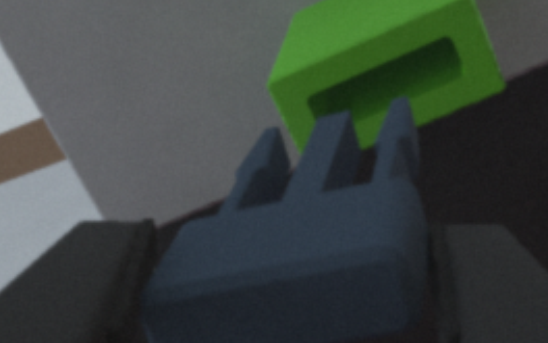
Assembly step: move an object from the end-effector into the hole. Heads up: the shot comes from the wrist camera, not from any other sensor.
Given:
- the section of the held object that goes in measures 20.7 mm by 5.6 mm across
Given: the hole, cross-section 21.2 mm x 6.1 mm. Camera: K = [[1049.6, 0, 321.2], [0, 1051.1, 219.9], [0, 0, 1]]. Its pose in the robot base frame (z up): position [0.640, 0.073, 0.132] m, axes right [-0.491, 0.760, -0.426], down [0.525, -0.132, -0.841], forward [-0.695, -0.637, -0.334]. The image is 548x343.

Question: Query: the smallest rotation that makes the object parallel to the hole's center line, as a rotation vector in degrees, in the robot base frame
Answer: [0, 0, 5]

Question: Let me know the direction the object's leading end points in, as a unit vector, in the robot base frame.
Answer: [-0.91, -0.41, -0.01]

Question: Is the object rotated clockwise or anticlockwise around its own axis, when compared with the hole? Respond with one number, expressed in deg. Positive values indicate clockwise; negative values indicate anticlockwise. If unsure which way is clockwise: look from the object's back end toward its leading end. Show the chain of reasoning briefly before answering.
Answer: Across its leading end, its midline runs from [269, 149] to [413, 117]
Matched to the hole, that would run from [274, 160] to [409, 106]
So it's rolled about 9° clockwise
Final answer: 9

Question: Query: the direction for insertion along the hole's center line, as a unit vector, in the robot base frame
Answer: [-0.87, -0.48, 0.00]

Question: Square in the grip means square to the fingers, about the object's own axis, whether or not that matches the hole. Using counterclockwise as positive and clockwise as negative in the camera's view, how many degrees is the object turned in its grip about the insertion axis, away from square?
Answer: +17°

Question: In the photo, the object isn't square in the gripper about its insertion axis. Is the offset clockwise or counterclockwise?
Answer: Counterclockwise

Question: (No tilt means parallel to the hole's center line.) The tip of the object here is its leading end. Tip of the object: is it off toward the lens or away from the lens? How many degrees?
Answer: Toward the lens, 2°

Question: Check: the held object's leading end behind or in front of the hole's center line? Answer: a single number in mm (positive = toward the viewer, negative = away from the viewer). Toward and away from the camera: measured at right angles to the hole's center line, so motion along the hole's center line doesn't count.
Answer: -2.8

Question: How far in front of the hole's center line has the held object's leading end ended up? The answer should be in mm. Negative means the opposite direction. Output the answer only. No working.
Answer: -2.8

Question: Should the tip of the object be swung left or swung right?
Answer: It should be swung left.

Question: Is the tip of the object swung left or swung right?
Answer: It's swung right.

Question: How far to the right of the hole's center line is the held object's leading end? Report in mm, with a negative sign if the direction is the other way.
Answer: -5.2

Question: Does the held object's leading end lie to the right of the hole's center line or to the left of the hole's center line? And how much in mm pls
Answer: Left, 5.2 mm

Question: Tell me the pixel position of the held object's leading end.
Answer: [340, 133]

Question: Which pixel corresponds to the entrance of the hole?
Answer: [385, 86]

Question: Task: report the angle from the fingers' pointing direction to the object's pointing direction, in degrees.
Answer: 8°

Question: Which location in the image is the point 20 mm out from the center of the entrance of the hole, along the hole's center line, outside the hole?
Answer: [383, 134]

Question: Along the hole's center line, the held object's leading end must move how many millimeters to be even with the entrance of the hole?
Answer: 12.8 mm

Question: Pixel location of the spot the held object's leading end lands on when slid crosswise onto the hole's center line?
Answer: [384, 115]

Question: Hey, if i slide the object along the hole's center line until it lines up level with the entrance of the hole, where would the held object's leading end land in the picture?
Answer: [344, 103]

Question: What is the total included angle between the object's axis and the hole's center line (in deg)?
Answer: 5°
